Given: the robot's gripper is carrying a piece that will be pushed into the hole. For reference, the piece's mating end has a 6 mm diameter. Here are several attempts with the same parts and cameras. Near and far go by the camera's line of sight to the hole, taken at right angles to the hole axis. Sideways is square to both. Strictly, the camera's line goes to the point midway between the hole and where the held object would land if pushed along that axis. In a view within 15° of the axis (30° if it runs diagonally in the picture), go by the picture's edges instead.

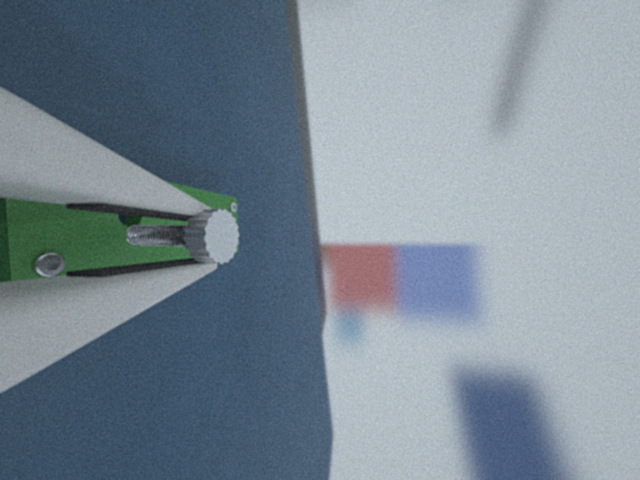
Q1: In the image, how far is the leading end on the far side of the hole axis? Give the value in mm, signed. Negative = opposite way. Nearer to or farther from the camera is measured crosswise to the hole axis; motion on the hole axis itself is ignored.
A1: -2.5
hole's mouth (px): (130, 214)
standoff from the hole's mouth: 4.0 mm

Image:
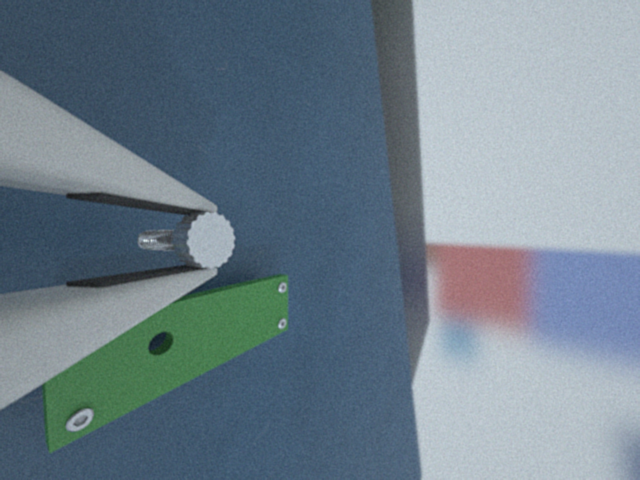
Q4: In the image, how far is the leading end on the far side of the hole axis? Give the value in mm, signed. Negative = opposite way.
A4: -22.7
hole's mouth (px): (161, 343)
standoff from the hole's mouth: 0.6 mm
